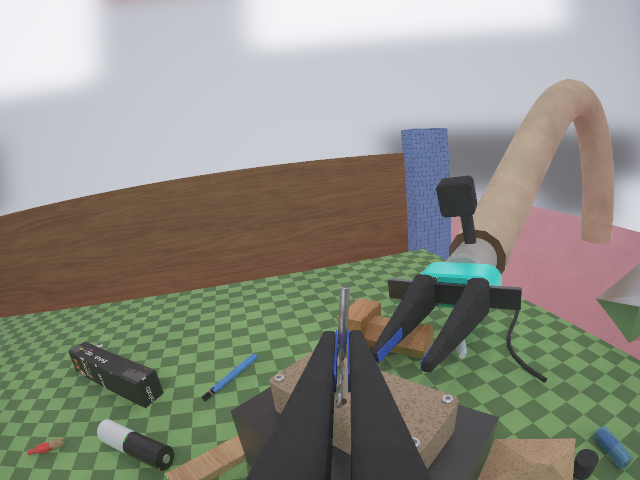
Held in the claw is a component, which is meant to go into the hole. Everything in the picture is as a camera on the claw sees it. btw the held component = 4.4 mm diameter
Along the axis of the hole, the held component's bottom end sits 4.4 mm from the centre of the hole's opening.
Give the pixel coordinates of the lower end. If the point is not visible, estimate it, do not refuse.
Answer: [338, 407]

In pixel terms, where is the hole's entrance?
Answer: [341, 401]

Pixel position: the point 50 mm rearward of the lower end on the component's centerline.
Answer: [343, 310]

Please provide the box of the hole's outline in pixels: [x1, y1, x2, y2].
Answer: [335, 397, 347, 405]

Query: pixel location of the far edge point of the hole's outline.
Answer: [340, 398]

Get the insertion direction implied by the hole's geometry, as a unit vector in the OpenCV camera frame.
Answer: [0.09, 0.96, 0.26]

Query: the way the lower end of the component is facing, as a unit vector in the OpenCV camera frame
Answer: [-0.04, 1.00, 0.04]

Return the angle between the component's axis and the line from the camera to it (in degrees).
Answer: 61 deg

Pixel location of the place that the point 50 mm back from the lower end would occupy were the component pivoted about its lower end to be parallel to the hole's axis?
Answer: [330, 320]

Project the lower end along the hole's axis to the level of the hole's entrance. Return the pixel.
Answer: [339, 413]

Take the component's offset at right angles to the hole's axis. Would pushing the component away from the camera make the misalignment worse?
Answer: No

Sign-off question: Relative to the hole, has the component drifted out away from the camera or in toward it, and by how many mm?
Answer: In toward the camera, 9.0 mm

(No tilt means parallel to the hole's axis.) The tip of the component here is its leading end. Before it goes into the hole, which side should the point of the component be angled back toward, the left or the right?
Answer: It should be angled back toward the right.

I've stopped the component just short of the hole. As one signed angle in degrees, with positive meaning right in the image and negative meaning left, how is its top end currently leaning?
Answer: 7°

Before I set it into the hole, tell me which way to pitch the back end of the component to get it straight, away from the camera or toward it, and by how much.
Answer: Toward the camera by 13°

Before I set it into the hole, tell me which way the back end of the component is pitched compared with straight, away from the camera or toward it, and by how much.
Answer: Away from the camera by 13°

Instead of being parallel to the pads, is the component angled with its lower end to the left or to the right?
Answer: Left
